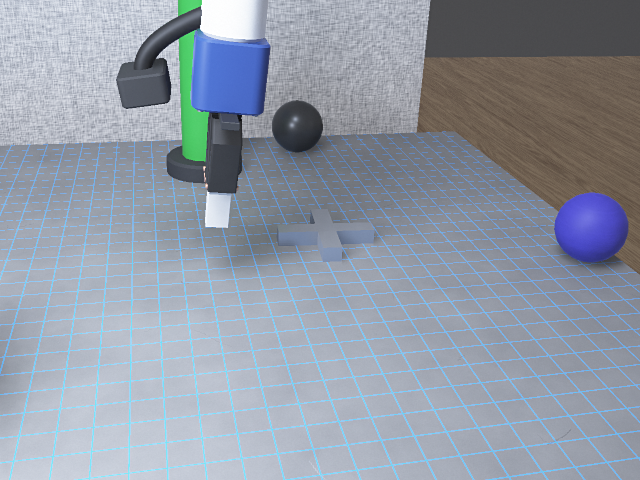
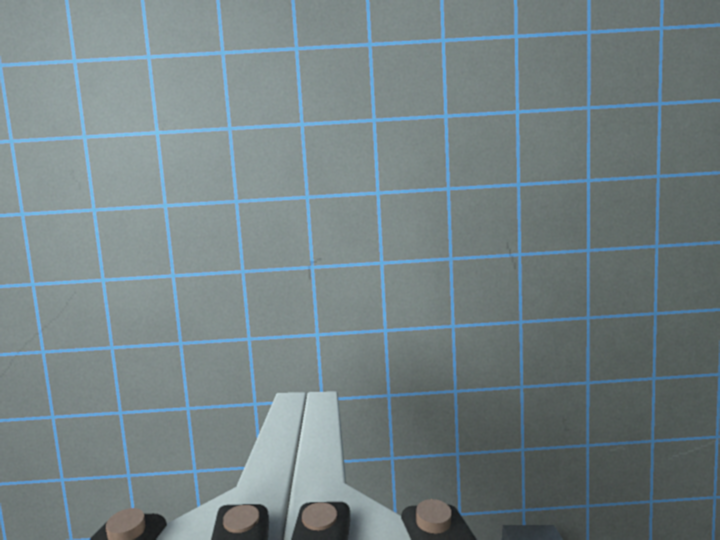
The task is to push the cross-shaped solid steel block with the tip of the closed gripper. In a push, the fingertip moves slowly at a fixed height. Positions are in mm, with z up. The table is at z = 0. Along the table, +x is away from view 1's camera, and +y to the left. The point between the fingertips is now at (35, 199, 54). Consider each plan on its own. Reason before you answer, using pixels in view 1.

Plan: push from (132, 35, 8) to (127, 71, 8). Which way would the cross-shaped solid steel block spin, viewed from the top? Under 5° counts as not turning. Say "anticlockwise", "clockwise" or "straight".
Center of mass: (325, 234)
Path: (395, 230) to (360, 231)
Looking along the push, its line passes 1 mm right of the center of mass.
That leaves almost no lever to turn it.
Answer: straight

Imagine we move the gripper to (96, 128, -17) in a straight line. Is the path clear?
Path of the gripper's tip: (216, 224) to (300, 267)
Height above the table: 54 mm to -17 mm
After 88 mm, a finger hits the table at (291, 260).
Answer: No
